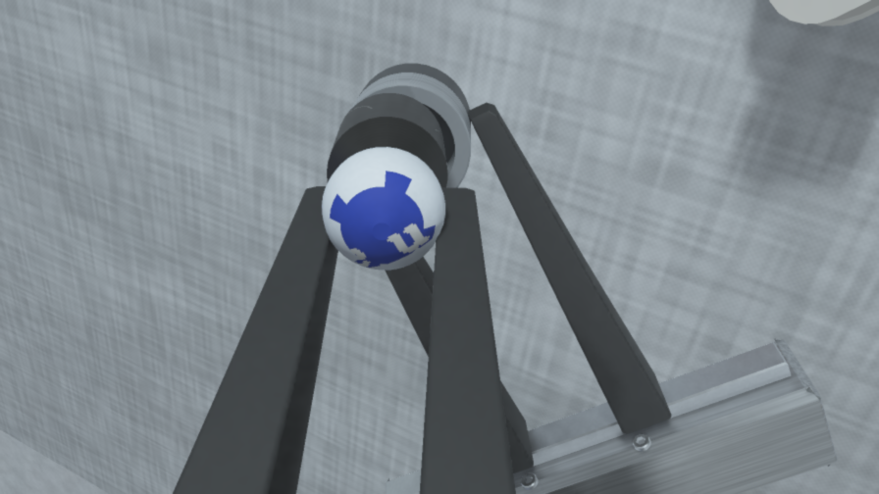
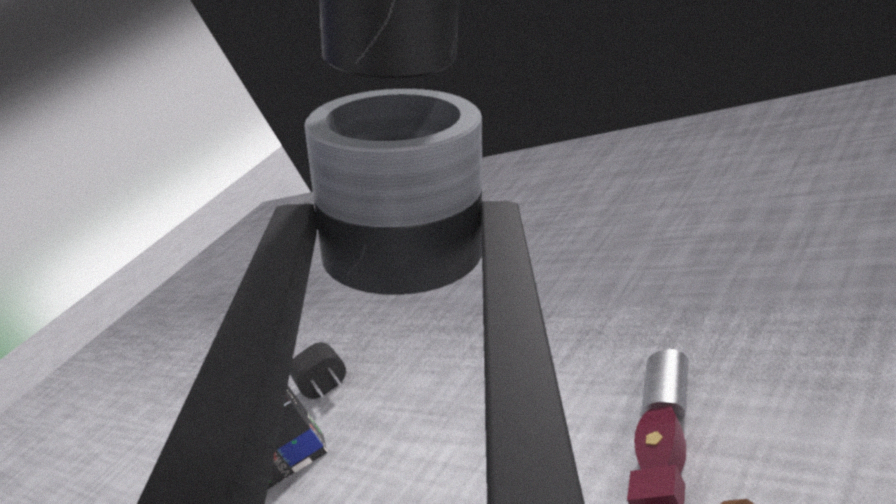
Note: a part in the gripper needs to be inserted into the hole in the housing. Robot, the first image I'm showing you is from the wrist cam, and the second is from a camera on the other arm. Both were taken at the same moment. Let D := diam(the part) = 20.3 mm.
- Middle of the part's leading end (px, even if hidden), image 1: (390, 145)
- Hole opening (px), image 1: (404, 150)
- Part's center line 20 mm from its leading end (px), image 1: (387, 177)
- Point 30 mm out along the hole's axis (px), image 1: (389, 200)
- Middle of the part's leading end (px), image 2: (389, 57)
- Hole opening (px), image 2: (393, 115)
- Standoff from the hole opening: 8 mm
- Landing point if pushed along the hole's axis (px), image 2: (393, 107)
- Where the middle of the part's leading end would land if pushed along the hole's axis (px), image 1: (394, 134)

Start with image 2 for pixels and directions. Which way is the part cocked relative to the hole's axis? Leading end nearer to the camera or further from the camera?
Further

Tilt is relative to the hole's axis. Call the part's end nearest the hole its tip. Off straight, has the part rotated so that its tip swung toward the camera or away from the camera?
Away from the camera

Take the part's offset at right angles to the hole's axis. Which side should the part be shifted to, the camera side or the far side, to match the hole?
The camera side, 4 mm.

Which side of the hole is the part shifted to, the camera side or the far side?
The far side, 4 mm.

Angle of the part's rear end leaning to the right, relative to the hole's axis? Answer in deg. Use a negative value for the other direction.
3

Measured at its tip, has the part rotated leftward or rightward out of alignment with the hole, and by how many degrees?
Leftward, 3°
